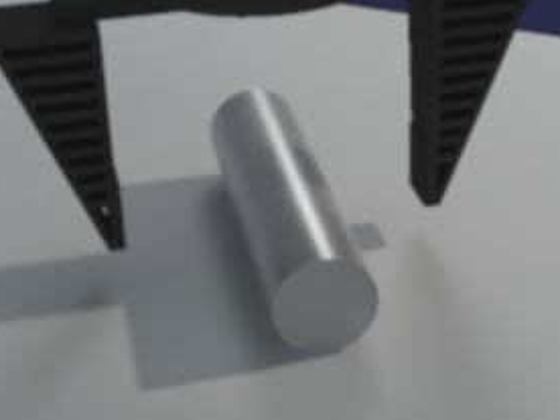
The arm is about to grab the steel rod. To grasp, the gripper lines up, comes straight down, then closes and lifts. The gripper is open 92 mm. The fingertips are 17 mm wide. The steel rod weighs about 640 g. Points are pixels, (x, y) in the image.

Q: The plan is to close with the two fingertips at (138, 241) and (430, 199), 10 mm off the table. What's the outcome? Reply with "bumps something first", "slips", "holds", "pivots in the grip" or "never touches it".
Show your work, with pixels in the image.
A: Way in: clear.
The fingers overlap it by 19 mm from their tips.
Width at the pads: 29 mm
Once gripped, the pads press on it head-on.
Weight: about 640 g
Center of mass: (285, 208), 1 mm horizontally from the middle of where it's gripped
The pads can hold that.
Answer: holds
